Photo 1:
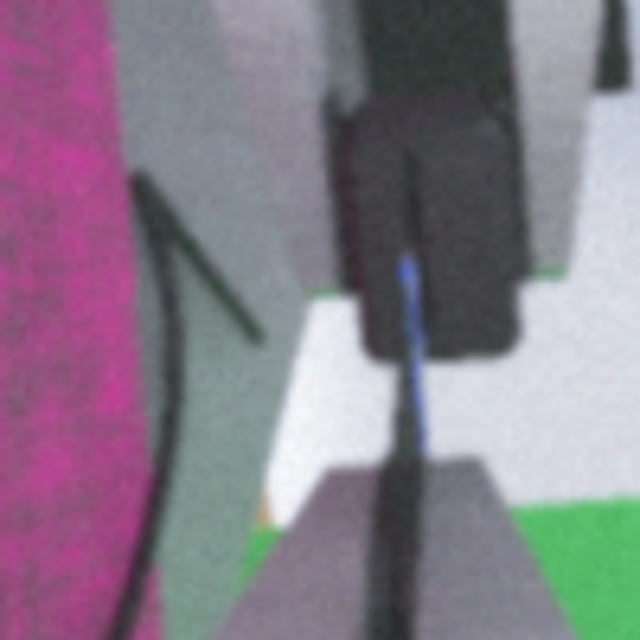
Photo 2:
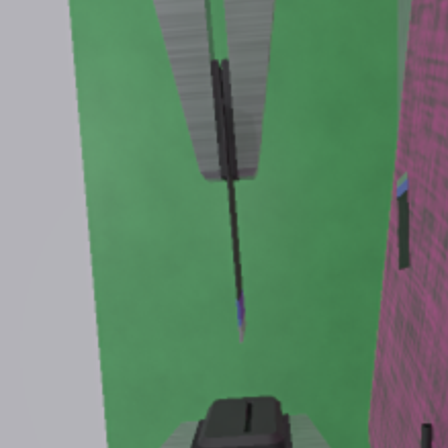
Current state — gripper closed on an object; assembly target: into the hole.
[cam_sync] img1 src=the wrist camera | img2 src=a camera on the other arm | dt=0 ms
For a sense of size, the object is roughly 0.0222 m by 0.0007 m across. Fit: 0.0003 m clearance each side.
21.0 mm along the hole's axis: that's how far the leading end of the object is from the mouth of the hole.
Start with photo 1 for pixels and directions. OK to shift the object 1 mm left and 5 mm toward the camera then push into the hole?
Yes. It's already straight, so go ahead.
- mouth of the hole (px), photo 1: [417, 242]
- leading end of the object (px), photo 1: [417, 345]
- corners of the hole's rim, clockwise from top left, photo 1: [403, 154], [414, 153], [431, 328], [420, 329]
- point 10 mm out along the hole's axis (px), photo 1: [415, 268]
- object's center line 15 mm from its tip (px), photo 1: [414, 398]
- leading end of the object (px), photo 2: [243, 332]
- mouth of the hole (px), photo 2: [248, 415]
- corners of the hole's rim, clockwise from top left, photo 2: [247, 401], [252, 401], [249, 432], [244, 432]
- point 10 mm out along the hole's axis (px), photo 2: [245, 378]
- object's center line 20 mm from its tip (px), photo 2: [236, 255]
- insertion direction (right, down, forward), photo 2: [0.07, 0.97, 0.23]
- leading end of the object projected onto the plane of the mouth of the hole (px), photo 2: [249, 408]
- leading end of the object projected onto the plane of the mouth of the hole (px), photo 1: [421, 284]
